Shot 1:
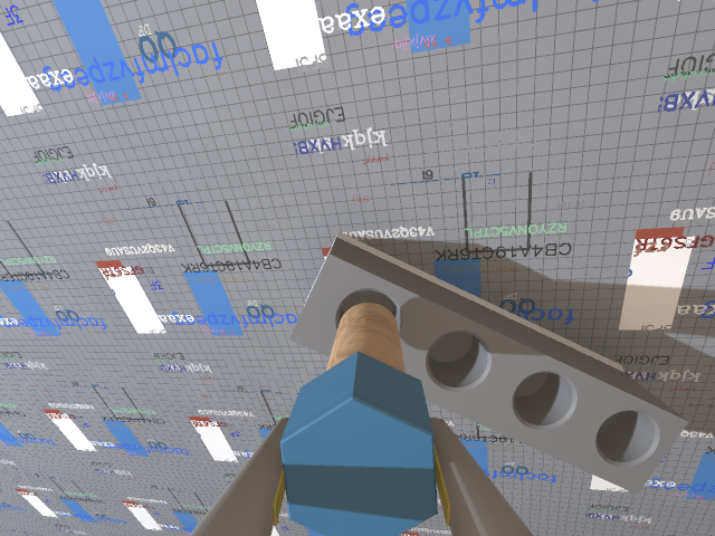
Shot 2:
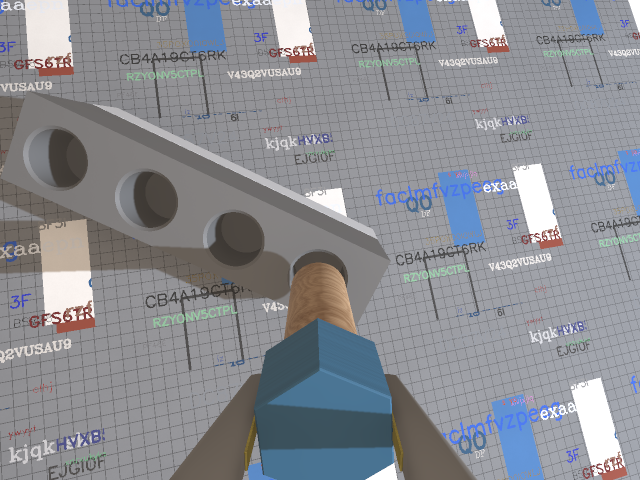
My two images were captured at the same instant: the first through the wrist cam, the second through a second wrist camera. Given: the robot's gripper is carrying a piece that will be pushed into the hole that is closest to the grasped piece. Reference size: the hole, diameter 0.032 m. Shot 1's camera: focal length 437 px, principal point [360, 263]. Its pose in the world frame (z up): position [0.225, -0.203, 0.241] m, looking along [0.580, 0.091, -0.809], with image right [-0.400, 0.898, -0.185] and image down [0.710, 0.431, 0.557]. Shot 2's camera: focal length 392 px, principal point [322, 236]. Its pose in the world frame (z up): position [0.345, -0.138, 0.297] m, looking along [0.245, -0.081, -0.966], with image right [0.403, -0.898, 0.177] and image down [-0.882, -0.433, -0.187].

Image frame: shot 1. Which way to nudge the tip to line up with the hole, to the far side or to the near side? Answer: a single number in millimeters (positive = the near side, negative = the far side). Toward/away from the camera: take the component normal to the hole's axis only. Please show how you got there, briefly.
Shot 1: tip at [368, 331], hole at [369, 320]
Shot 2: tip at [318, 288], hole at [317, 278]
Let g be the gap along the axis, d the offset away from shot 1's camera, and s the offset to the right in shot 1
s ≈ -0.6 mm
In shot 1 it looks 5.4 mm out along the axis: 0.33 g + 0.94 d = 5.4
In shot 2 it looks 5.3 mm out along the axis: 0.31 g - 0.95 d + 0.09 s = 5.3
Solving: g = 16.8 mm, d = -0.2 mm
Answer: -0.2
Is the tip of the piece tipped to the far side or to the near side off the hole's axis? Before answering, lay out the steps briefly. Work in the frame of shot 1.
If it were straight, the piece would be seen about 21° from end-on
It's seen about 19° from end-on
Its rear end leans 21 - 19 = 2° to the near side, so its tip points to the far side
Answer: far side
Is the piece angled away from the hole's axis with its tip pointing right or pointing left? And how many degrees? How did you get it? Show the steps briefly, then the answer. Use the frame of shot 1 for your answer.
Tip at [368, 331]
50 mm back along its center line: [365, 375]
If it were straight, that would be at [370, 379]
The difference has a component of 4.3 px left
At about 2.67 px/mm, that's 4.3 / 2.67 = 1.6 mm
Its rear end leans asin(1.6 / 50) = 2° that way, so its tip points right
Answer: 2° right
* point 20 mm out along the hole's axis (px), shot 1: [369, 334]
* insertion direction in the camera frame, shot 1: [0.00, -0.20, 0.98]
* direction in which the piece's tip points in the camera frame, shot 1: [0.04, -0.17, 0.98]
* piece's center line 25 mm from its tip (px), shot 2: [319, 307]
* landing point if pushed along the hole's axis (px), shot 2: [318, 278]
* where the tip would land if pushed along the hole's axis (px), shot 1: [368, 320]
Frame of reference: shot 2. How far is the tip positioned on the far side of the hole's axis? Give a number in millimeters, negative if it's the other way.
+0.1
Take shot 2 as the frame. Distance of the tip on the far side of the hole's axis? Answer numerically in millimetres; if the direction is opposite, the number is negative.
+0.1
